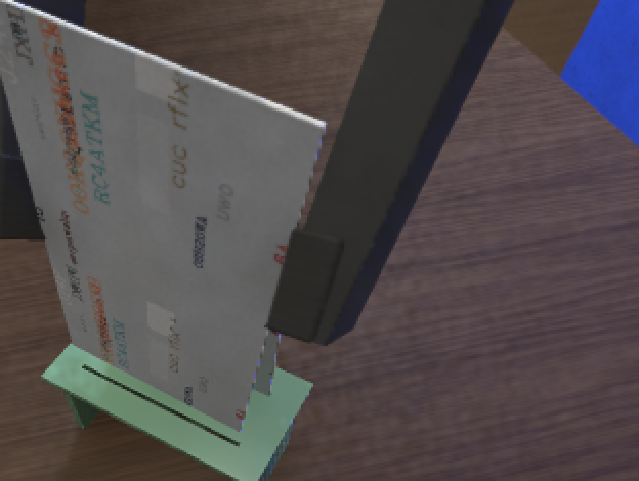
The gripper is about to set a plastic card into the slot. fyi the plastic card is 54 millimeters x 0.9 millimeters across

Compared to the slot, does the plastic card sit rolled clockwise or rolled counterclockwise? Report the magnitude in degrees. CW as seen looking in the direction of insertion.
1° counterclockwise
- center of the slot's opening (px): [157, 403]
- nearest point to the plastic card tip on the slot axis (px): [154, 386]
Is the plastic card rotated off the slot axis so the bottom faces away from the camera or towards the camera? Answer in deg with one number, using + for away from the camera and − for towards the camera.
3
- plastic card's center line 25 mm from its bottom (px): [151, 330]
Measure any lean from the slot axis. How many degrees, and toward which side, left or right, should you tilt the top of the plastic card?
4 degrees, left
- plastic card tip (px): [154, 386]
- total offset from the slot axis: 0 mm
